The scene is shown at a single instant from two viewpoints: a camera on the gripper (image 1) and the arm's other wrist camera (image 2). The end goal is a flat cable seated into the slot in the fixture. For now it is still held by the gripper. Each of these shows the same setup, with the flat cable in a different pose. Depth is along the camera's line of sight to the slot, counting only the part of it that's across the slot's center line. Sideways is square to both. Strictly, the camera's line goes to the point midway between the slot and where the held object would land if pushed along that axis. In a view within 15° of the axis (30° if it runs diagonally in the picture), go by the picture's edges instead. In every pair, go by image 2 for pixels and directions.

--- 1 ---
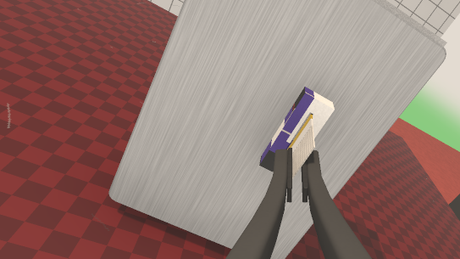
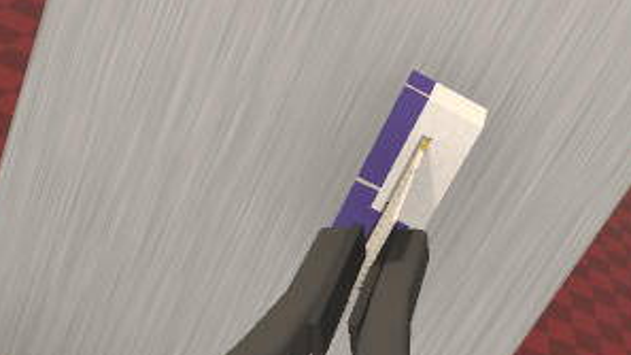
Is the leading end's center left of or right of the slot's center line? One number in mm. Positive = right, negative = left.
0.0
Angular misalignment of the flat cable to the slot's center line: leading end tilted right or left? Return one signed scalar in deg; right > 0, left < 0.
0
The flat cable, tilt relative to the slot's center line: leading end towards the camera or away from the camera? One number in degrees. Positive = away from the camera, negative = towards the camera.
0
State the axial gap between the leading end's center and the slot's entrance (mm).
0.2 mm

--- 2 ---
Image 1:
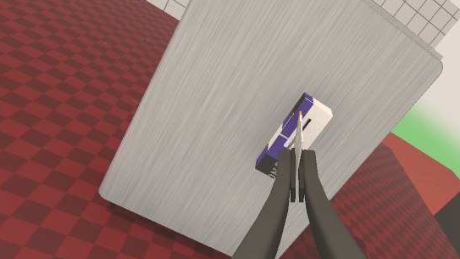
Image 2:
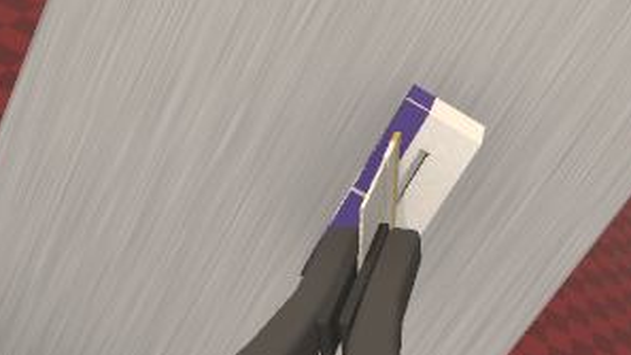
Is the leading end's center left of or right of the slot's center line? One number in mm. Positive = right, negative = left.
0.5
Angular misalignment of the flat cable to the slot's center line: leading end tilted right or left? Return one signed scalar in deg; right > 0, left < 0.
0
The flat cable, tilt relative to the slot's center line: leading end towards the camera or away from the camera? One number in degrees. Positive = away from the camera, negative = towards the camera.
0
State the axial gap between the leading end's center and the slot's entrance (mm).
0.2 mm

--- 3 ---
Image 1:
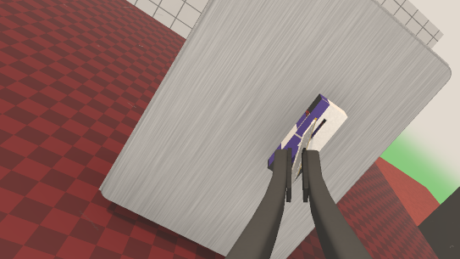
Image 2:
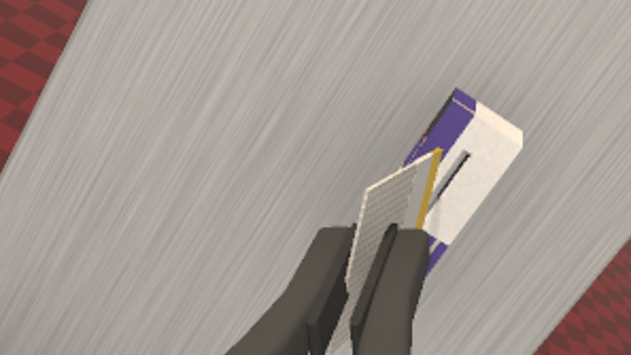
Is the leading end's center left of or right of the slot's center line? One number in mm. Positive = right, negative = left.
-0.1
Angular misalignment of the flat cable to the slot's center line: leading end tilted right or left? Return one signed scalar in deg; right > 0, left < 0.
18
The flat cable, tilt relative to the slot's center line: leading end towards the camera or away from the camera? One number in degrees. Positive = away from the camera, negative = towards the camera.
4
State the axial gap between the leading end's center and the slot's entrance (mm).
2.5 mm

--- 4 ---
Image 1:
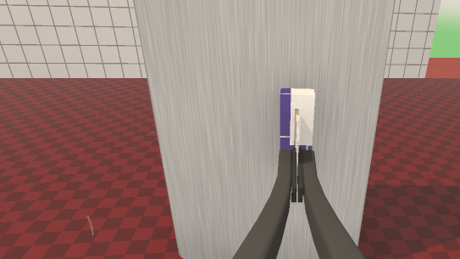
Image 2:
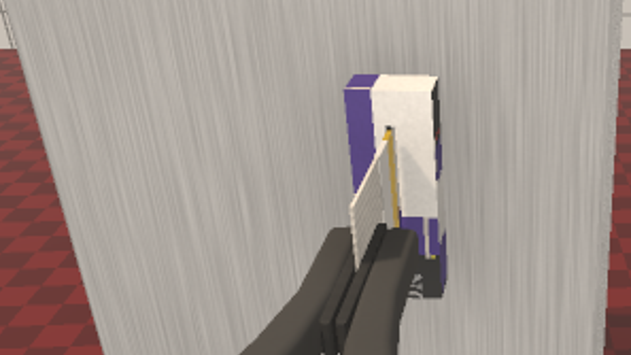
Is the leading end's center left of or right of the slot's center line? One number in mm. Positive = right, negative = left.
0.0
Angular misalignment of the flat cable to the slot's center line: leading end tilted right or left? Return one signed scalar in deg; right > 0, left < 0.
0
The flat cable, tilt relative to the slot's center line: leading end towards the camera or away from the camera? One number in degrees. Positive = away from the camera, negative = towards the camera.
0
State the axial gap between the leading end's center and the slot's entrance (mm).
0.8 mm
